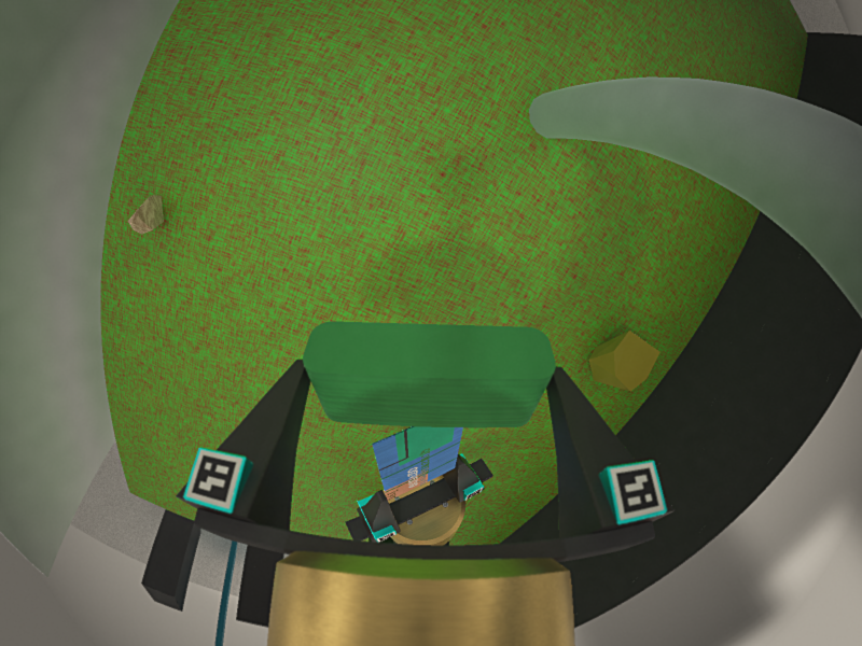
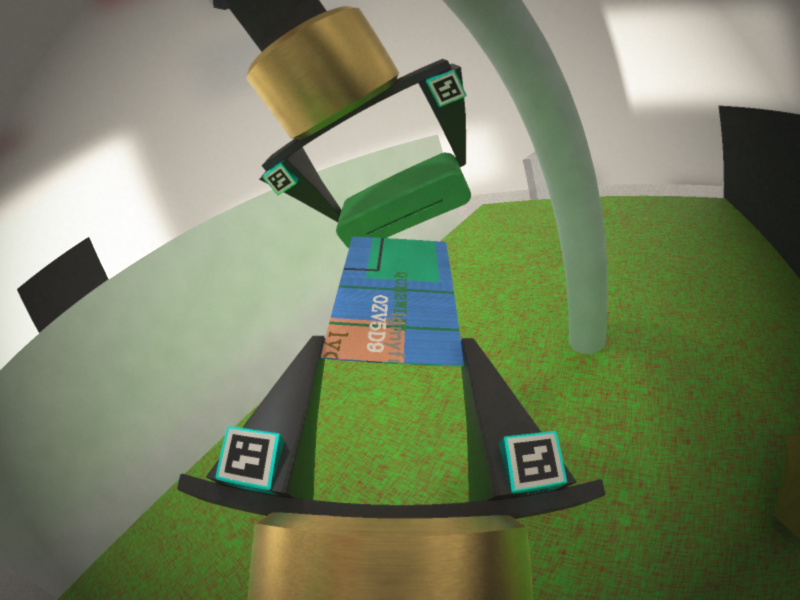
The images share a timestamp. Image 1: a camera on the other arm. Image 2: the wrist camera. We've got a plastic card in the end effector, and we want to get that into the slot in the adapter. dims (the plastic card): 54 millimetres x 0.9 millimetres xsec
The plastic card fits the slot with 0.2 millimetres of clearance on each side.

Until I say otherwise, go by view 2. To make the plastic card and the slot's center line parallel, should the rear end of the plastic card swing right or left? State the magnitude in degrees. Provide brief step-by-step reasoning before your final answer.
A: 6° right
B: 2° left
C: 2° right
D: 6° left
Tip at [399, 239]
50 mm back along its center line: [395, 297]
If it were straight, that would be at [399, 302]
The difference has a component of 3.3 px left
At about 2.21 px/mm, that's 3.3 / 2.21 = 1.5 mm
Its rear end leans asin(1.5 / 50) = 2° that way, so its tip points right
Final answer: C

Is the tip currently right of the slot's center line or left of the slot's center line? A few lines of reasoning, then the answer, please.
Tip at [399, 239], slot at [403, 217]
Gap along the axis ≈ 22.5 mm
Pushed straight in, it lands at [399, 219]
Its miss has a component of 4.5 px left
Scale that way ≈ 1.59 px/mm
Offset = 4.5 / 1.59 = 2.8 mm
Final answer: left

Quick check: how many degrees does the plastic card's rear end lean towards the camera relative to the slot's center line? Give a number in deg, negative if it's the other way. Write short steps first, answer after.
If it were straight, the plastic card would be seen about 35° from end-on
It's seen about 32° from end-on
Its rear end leans 35 - 32 = 3° towards the camera, so its tip points away from the camera
Final answer: 3

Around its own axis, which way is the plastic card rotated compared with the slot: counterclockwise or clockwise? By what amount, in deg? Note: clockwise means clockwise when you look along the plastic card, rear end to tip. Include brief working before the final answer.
Across its tip, its midline runs from [354, 237] to [443, 242]
Matched to the slot, that would run from [361, 255] to [440, 222]
So it's rolled about 31° clockwise
Final answer: 31° clockwise

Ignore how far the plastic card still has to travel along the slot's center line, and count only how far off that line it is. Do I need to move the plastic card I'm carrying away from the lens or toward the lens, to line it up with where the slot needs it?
I need to move it toward the lens.

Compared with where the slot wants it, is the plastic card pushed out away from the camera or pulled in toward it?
Pushed out
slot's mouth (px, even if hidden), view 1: [429, 398]
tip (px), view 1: [422, 422]
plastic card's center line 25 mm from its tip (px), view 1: [421, 445]
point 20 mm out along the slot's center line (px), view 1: [428, 419]
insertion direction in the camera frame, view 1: [0.02, -0.70, -0.71]
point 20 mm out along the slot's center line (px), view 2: [404, 235]
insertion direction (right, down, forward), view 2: [0.00, -0.72, 0.70]
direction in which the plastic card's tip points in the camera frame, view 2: [0.03, -0.68, 0.73]
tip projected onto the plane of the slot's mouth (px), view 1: [422, 398]

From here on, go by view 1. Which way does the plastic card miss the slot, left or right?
left

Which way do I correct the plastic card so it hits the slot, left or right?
right
